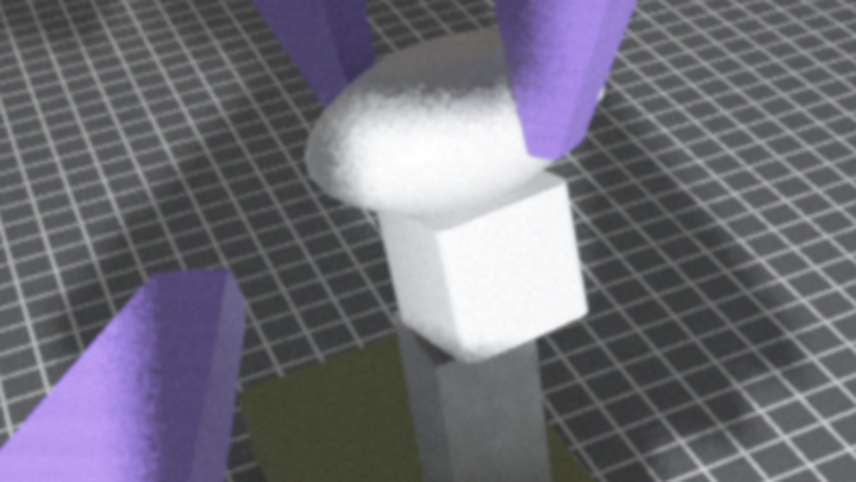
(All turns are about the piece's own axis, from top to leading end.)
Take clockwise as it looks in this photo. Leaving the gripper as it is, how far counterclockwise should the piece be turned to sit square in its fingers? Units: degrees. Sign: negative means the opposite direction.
21.3

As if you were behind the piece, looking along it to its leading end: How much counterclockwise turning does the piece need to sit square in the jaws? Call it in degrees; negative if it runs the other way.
21.3

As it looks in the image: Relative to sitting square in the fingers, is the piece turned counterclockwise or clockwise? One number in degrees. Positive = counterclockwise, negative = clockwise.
-21.3
